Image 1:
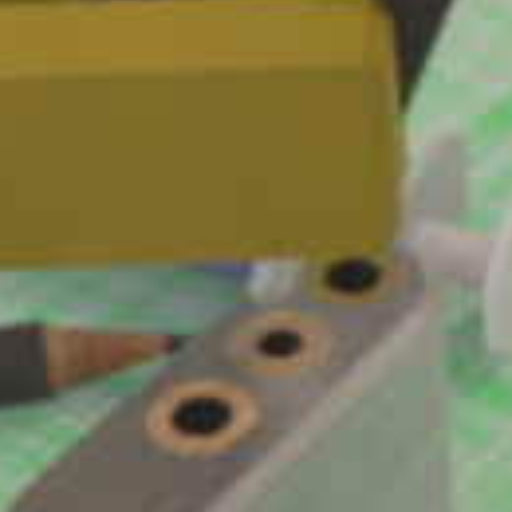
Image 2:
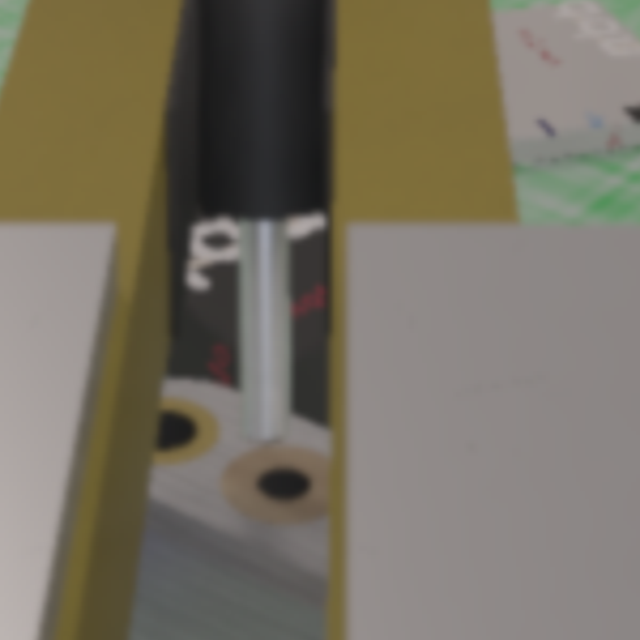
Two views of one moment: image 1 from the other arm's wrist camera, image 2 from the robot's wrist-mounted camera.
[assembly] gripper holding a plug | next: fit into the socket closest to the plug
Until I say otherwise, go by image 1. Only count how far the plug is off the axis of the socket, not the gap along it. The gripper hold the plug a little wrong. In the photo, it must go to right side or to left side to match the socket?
Right side
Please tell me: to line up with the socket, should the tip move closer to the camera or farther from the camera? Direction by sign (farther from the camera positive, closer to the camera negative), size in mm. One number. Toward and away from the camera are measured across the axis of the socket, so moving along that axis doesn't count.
-1.8
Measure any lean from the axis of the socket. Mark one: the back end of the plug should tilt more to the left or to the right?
left
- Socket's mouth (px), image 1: (280, 344)
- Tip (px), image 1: (266, 296)
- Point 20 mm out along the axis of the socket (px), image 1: (261, 178)
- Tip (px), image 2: (265, 441)
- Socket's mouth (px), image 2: (284, 484)
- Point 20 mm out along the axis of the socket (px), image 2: (293, 265)
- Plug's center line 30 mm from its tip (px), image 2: (263, 63)
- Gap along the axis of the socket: 4.6 mm
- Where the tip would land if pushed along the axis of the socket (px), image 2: (263, 491)
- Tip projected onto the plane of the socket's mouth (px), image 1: (270, 333)
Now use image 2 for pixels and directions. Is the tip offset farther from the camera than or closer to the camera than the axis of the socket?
Closer
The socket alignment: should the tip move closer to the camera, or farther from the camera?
Farther
